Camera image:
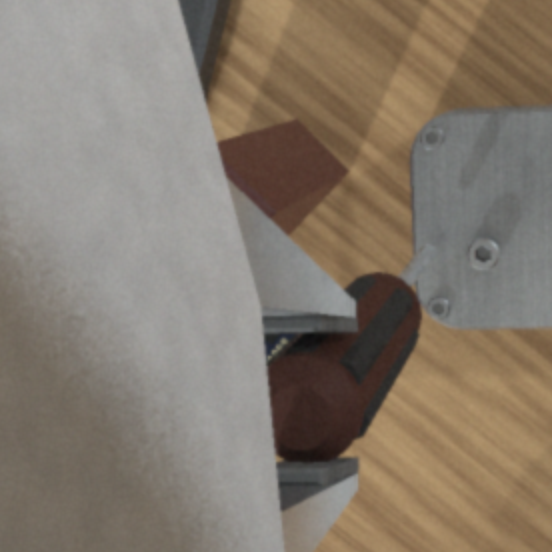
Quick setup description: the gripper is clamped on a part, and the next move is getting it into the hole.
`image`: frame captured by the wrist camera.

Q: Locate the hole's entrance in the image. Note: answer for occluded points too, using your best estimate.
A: (483, 254)

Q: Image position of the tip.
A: (428, 251)

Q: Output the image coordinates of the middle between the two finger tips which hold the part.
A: (327, 394)

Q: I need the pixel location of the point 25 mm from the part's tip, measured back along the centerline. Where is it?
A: (411, 272)

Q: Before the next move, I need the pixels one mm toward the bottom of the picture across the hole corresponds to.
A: 4.5

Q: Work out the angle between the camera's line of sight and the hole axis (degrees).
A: 11.1

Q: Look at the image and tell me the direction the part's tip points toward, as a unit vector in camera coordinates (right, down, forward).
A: [0.14, -0.25, 0.96]

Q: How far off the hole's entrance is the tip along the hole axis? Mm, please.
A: Unclear when looking along the axis: probably 0 to 23 mm. A side view would settle it.

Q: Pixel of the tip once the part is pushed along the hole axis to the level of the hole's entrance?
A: (429, 249)

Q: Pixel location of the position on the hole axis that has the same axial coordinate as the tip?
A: (482, 256)

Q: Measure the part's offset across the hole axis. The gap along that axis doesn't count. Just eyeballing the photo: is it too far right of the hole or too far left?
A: It's too far left.

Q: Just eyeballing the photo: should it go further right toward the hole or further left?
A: It should go further right.

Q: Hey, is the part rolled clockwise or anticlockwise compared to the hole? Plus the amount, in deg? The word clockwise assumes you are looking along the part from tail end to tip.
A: Can't tell exactly from this view: somewhere between 25.0° clockwise and 5.0° anticlockwise. I'd look again from closer, or from another side.

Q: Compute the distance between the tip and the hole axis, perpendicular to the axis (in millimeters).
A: 12
